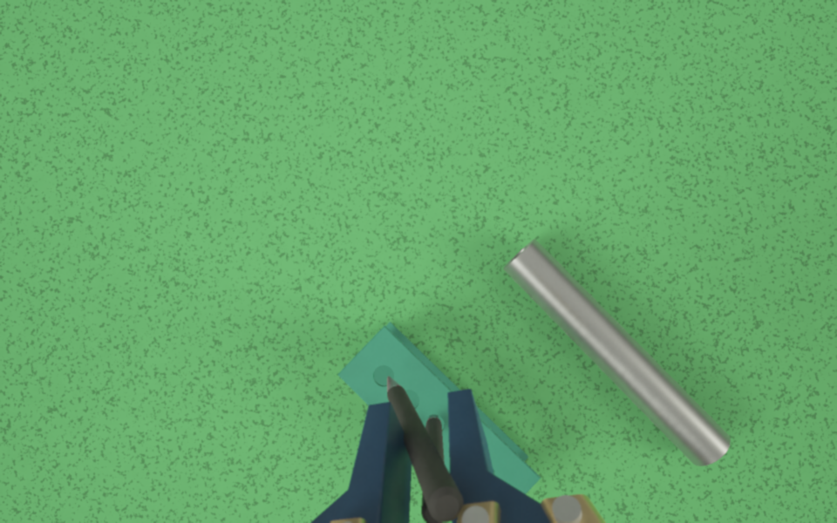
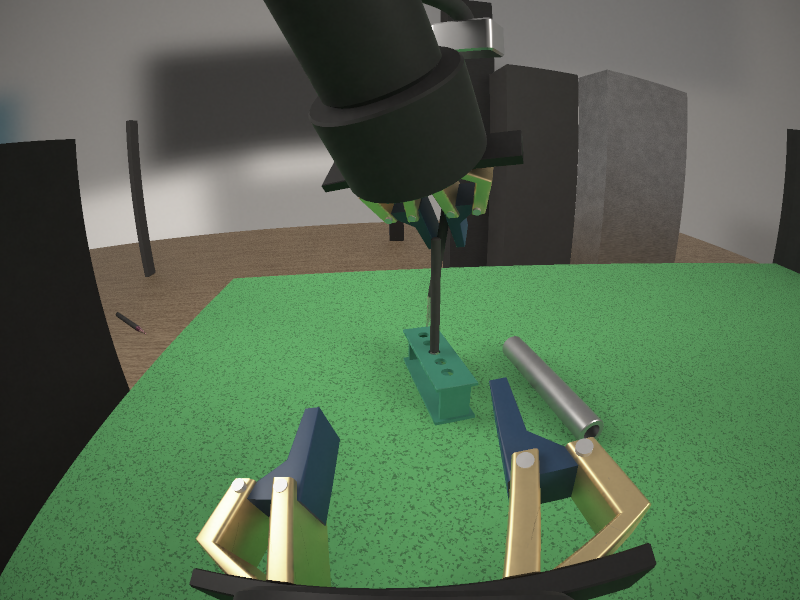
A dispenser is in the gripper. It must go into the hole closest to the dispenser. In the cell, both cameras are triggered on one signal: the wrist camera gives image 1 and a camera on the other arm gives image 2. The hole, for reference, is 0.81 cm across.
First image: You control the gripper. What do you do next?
Tilt the dispenser's rear end 11° left and 3° toward the top of the picture, pivoting on its tip. Shift the dispenser 2.6 mm left. Then push it straight in.
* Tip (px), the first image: x=388, y=377
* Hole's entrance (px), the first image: x=383, y=375
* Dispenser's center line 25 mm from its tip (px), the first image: x=396, y=394
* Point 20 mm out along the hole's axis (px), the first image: x=378, y=385
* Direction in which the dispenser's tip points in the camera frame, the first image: [-0.15, 0.01, 0.99]
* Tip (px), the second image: x=426, y=326
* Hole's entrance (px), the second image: x=423, y=334
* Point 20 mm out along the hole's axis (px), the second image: x=423, y=309
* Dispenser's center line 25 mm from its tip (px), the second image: x=432, y=296
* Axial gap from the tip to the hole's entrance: 7.0 mm
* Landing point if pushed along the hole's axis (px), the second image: x=426, y=335
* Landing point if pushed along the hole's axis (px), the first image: x=390, y=374
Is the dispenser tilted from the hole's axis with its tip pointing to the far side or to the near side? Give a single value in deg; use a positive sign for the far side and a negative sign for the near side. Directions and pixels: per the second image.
8
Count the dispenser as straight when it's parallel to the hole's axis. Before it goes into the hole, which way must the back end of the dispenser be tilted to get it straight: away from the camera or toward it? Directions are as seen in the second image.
The back end must be tilted 8° away from the camera.
